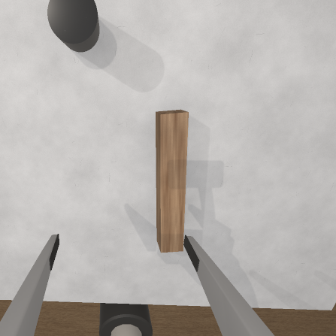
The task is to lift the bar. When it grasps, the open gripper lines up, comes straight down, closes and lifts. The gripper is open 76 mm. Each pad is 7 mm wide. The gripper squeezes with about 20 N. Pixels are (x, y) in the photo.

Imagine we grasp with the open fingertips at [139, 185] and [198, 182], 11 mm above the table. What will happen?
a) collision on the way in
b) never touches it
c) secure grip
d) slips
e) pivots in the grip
c
